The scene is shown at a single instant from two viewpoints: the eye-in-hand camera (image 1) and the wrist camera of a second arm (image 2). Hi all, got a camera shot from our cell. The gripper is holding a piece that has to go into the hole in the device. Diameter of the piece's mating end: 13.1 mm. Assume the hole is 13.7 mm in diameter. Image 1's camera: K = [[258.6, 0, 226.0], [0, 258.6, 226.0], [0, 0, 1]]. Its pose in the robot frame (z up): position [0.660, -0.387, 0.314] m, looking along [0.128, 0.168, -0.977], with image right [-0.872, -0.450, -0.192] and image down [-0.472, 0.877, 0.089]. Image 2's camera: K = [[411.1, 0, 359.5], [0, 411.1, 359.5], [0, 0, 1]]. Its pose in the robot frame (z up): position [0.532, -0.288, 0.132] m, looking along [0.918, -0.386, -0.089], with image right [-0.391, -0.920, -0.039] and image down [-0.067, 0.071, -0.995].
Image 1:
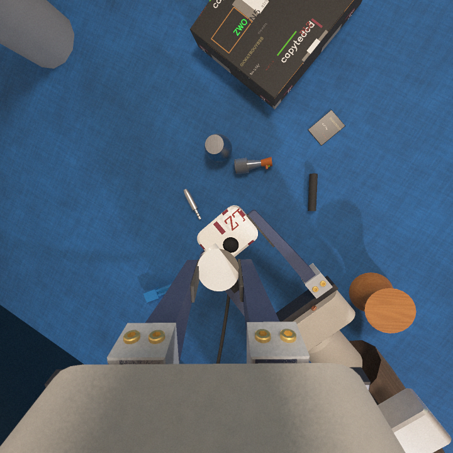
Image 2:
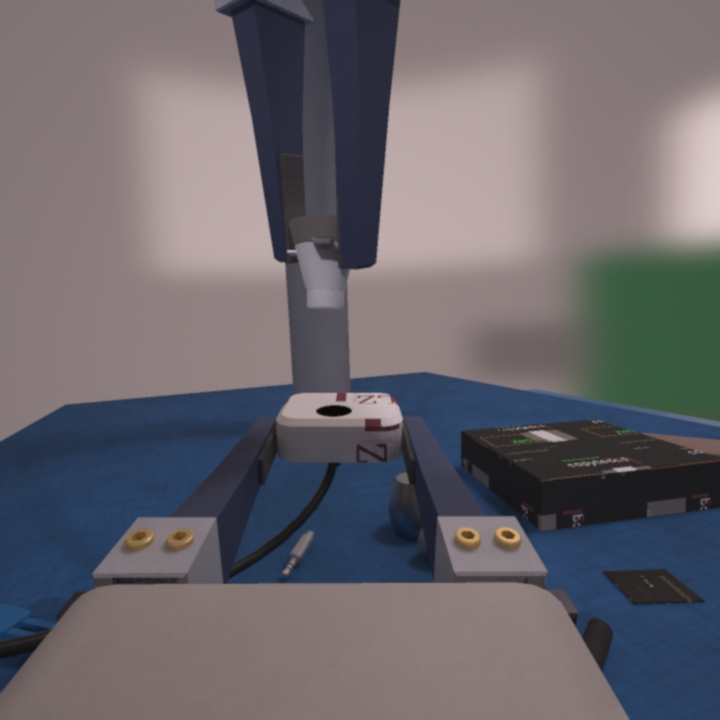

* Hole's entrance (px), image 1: [230, 245]
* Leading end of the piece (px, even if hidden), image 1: [225, 261]
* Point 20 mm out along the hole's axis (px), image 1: [229, 250]
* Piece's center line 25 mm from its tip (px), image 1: [219, 268]
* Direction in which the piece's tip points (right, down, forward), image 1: [0.16, -0.04, 0.99]
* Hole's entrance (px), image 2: [334, 410]
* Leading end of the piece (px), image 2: [325, 308]
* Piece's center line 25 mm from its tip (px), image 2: [325, 236]
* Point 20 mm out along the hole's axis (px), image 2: [333, 359]
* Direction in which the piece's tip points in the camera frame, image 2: [-0.01, 1.00, 0.07]
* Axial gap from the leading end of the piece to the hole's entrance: 38.8 mm
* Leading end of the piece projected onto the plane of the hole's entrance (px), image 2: [327, 412]
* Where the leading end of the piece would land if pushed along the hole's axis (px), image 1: [229, 248]
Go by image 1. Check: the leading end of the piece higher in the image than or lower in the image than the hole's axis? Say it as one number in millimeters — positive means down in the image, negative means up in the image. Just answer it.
+2.9
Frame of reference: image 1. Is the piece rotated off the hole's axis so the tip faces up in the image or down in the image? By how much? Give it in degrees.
Down, 7°
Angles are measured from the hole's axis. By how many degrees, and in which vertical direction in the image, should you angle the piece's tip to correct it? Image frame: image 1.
7° up
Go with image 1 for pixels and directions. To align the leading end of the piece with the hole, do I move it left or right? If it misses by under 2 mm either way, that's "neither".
neither
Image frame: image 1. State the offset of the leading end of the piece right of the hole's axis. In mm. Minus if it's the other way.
-0.8
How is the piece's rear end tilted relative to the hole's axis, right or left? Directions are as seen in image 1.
Left
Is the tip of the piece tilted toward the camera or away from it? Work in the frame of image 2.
toward
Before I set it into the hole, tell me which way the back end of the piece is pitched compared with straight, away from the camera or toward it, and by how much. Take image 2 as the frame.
Away from the camera by 8°
